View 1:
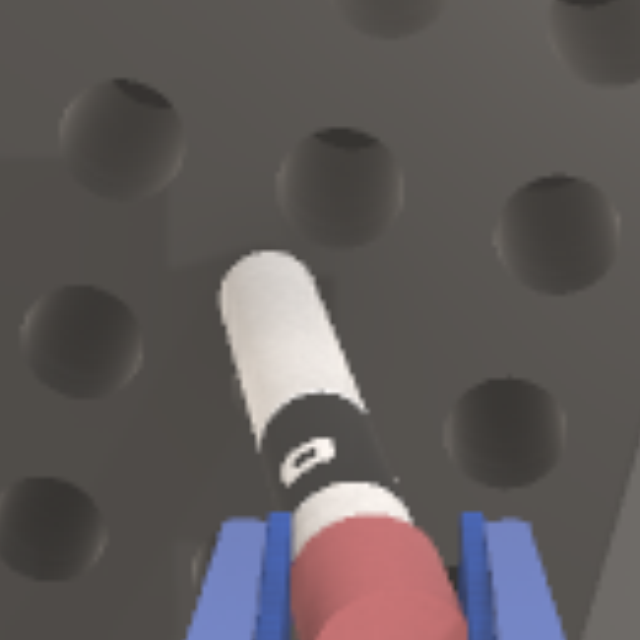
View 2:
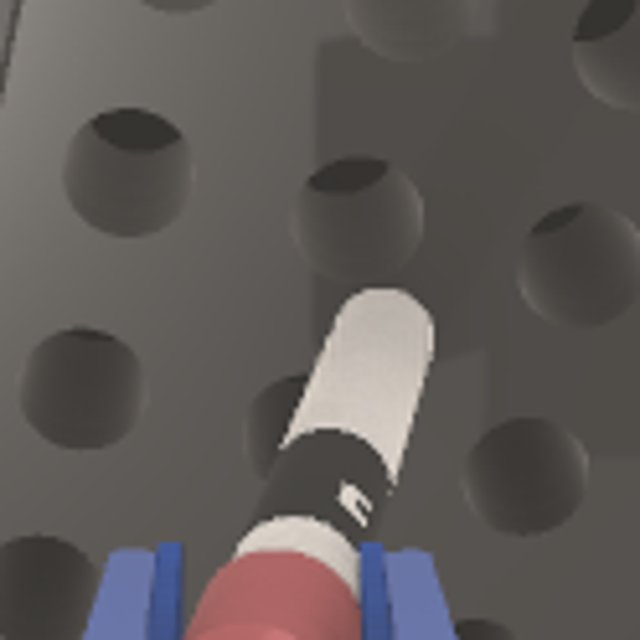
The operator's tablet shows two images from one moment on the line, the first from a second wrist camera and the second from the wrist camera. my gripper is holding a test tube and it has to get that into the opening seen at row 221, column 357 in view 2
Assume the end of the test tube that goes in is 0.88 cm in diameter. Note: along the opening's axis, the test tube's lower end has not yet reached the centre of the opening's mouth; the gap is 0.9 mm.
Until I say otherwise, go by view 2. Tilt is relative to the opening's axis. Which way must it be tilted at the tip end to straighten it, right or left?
left

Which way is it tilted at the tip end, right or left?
right

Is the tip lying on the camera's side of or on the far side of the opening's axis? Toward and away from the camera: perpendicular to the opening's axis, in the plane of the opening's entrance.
far side

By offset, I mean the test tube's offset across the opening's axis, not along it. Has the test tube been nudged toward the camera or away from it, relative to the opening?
Away from it

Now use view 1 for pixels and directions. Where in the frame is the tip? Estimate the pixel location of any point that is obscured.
(266, 293)

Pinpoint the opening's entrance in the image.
(294, 389)

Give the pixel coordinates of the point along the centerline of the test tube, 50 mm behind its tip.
(347, 531)

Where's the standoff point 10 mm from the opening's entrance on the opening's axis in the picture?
(288, 433)

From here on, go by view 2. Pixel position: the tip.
(385, 332)

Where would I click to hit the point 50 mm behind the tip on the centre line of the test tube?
(300, 569)

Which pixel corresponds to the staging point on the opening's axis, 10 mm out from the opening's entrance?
(364, 253)

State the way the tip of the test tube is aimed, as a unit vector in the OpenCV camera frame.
[0.17, -0.17, 0.97]

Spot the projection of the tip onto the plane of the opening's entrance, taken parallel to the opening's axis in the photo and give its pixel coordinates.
(384, 329)

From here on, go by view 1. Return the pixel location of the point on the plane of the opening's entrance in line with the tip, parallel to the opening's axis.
(267, 290)

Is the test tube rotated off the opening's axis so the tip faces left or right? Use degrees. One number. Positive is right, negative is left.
-10
